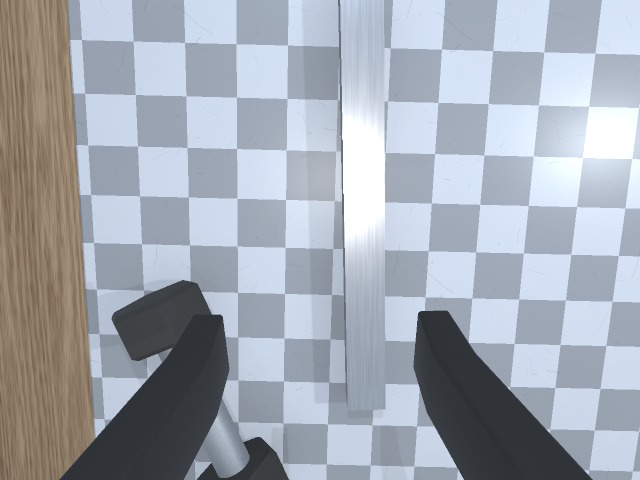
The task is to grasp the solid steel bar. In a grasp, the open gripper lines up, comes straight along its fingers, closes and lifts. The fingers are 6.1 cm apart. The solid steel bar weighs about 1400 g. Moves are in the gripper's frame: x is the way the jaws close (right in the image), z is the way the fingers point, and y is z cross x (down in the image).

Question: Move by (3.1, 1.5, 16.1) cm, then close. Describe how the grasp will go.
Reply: It's held firmly, and lifts cleanly.

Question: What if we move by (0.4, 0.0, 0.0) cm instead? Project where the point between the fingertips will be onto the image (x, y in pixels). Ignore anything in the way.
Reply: (331, 342)

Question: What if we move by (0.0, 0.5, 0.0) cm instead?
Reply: (321, 355)
